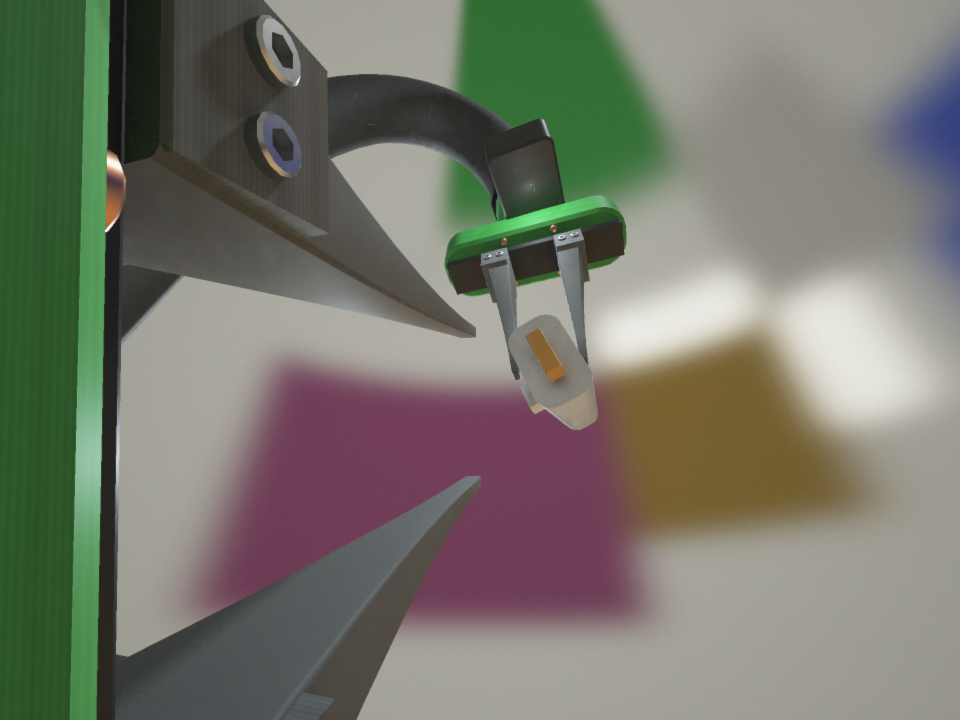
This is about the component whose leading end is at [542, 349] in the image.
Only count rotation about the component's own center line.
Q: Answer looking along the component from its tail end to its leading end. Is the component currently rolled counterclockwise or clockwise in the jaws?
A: clockwise
